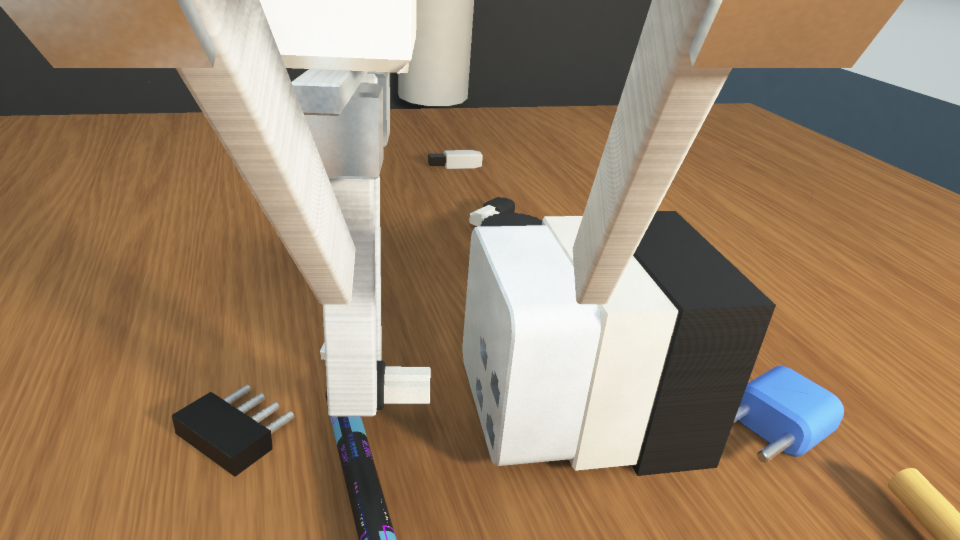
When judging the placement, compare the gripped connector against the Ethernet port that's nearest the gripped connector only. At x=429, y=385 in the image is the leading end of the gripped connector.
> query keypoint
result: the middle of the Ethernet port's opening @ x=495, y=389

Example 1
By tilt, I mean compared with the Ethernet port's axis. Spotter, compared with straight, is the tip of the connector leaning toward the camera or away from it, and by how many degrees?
Toward the camera, 6.3°
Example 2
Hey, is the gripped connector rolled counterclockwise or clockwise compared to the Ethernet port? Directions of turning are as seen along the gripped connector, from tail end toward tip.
counterclockwise
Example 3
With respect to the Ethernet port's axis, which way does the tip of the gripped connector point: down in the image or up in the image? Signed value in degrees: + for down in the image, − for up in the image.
+4.1
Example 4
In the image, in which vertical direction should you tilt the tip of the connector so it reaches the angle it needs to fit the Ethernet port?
Up
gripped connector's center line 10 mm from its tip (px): x=399, y=385
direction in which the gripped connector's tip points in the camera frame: [1.00, 0.02, 0.08]
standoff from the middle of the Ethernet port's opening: 21.7 mm
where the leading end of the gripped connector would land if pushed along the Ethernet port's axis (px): x=493, y=380
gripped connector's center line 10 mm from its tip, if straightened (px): x=399, y=387
